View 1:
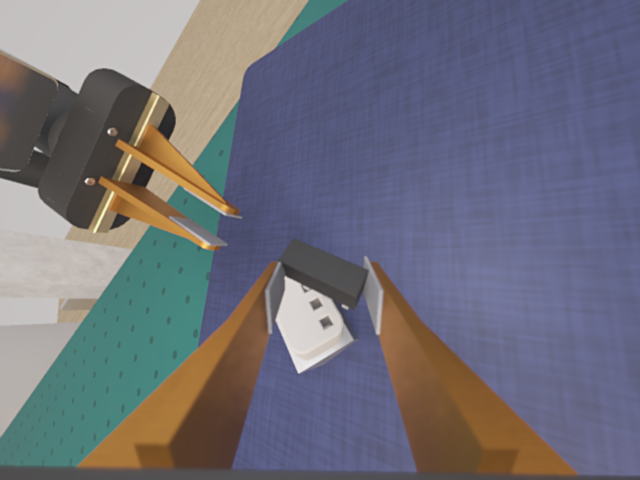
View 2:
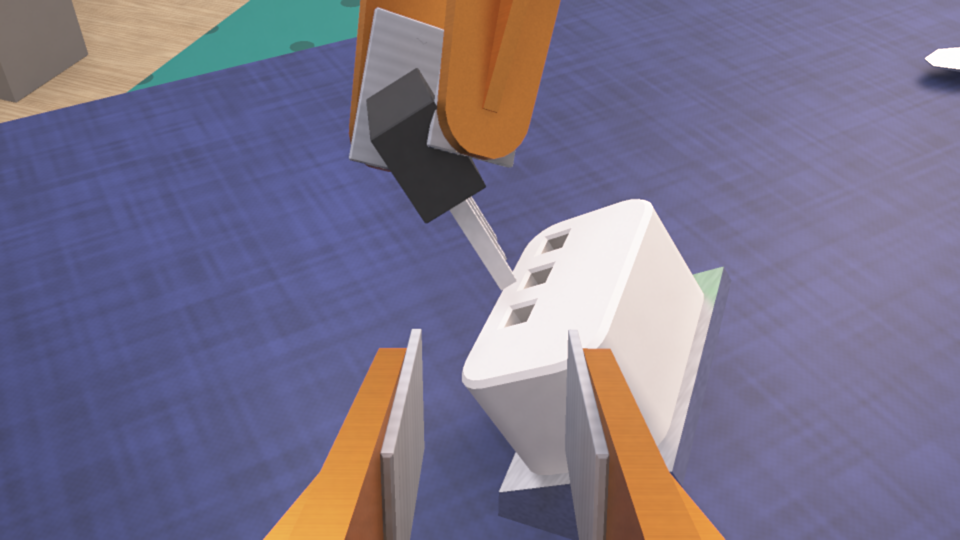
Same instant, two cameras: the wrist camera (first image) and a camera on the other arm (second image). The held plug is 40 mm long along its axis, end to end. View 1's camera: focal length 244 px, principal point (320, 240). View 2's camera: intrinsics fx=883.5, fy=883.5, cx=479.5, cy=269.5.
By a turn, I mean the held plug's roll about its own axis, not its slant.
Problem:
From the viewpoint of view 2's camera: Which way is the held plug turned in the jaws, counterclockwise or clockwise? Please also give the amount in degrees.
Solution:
27 degrees clockwise
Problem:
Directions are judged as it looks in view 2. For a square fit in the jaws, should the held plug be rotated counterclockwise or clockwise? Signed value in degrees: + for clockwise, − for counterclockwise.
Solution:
-27
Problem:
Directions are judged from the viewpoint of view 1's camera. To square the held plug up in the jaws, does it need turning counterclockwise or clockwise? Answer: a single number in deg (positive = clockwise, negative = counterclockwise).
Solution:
-27
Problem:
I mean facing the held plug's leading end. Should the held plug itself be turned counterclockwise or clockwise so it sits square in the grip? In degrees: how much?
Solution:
27 degrees clockwise
